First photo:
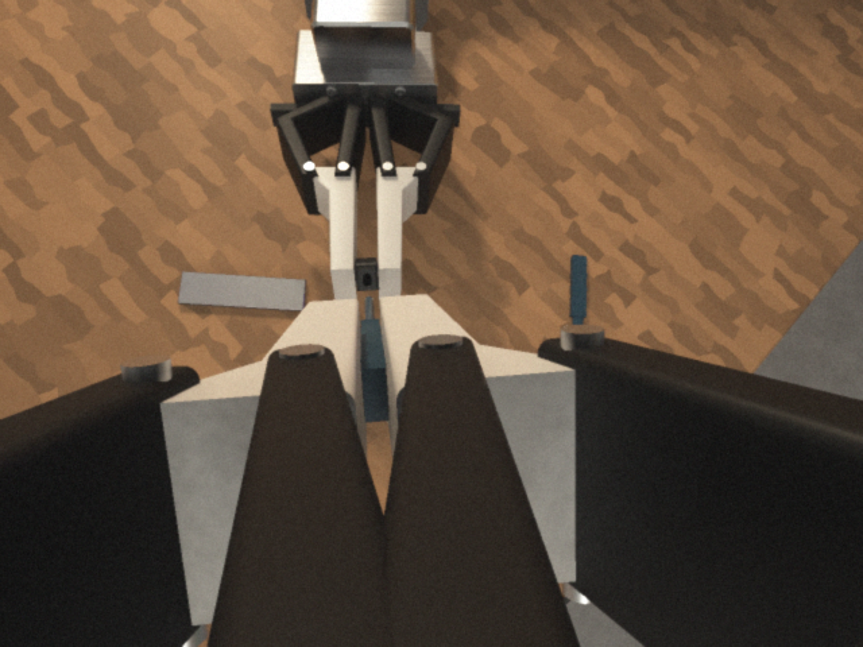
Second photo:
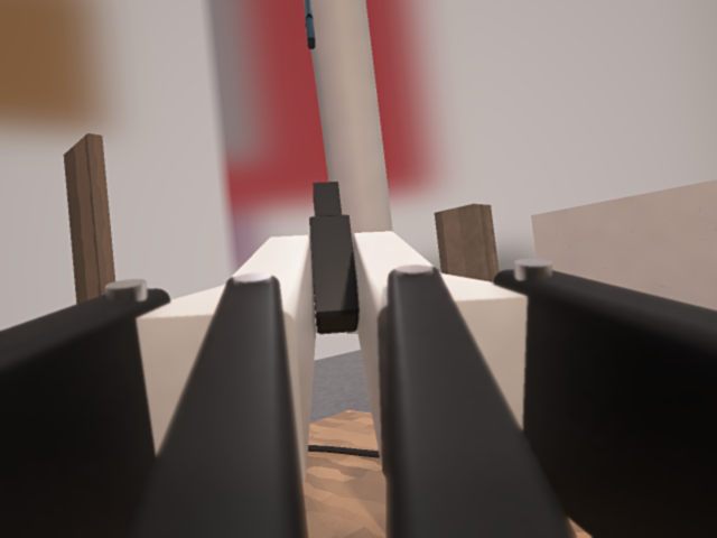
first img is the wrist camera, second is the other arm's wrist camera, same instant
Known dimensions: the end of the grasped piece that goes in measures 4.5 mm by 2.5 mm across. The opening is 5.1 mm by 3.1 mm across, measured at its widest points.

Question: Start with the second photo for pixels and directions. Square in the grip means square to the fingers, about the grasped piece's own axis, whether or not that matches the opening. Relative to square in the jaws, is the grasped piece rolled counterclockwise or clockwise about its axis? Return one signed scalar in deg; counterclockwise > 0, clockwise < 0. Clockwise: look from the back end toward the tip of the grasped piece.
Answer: 0
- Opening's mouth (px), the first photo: [367, 280]
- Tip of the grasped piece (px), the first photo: [369, 303]
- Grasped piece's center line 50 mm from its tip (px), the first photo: [371, 341]
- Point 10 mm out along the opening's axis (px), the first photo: [367, 283]
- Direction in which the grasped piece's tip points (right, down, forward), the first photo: [-0.11, -0.19, 0.97]
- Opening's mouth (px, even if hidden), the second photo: [325, 192]
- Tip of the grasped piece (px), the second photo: [311, 43]
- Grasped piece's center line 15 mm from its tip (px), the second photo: [308, 12]
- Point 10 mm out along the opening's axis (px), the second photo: [322, 161]
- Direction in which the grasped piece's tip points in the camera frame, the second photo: [0.11, 0.87, -0.48]
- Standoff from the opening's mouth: 56 mm
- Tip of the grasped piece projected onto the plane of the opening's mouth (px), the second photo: [325, 192]
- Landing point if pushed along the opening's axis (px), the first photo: [367, 280]
